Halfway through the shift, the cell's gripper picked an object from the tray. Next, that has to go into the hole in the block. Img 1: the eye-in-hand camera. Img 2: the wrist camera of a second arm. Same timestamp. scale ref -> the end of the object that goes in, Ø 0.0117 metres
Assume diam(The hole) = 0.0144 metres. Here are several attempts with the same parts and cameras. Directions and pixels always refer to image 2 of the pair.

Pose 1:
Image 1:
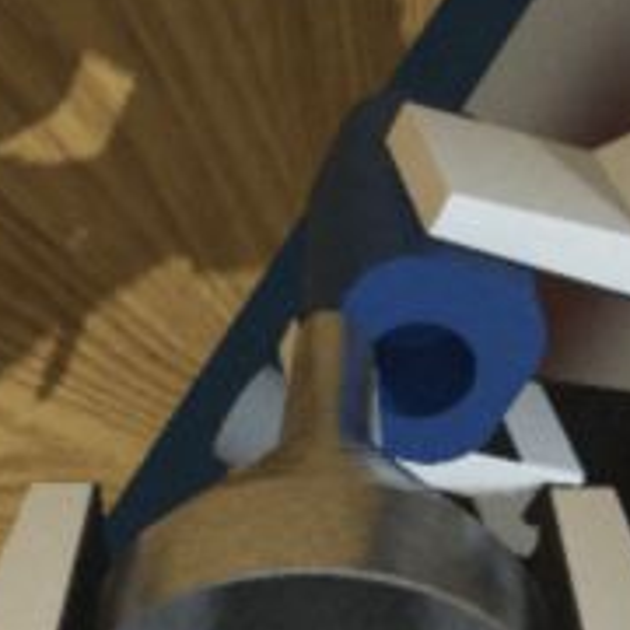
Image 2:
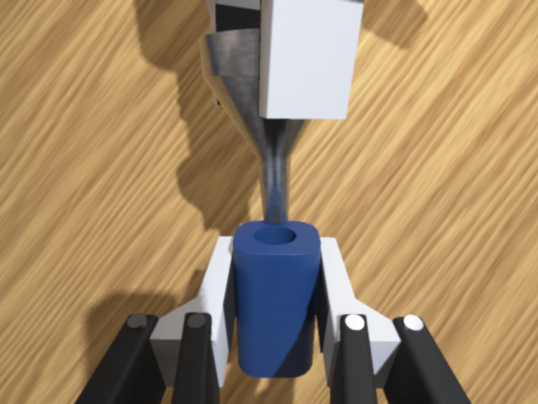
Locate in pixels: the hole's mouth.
[275, 235]

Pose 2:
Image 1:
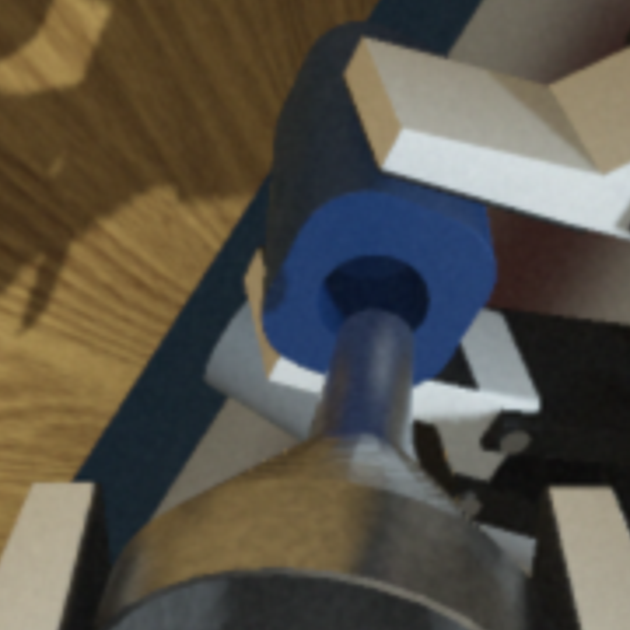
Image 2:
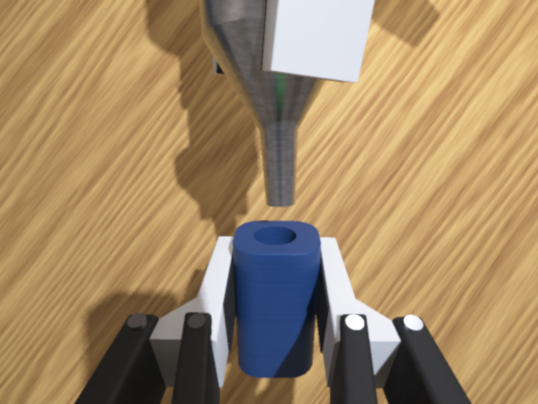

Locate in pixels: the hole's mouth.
[275, 235]

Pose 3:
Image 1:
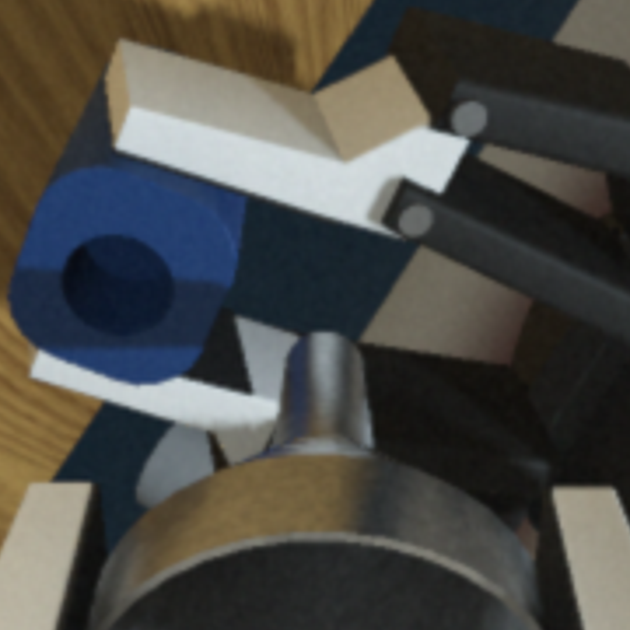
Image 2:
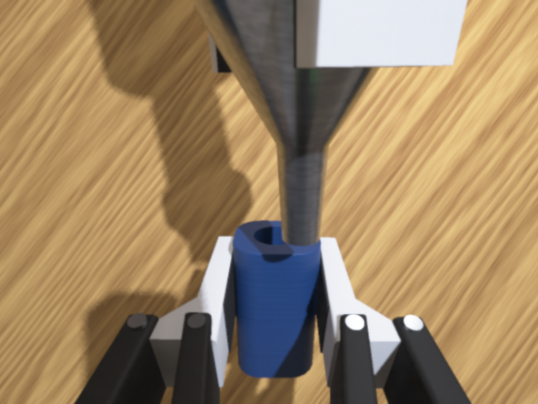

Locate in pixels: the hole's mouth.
[275, 235]
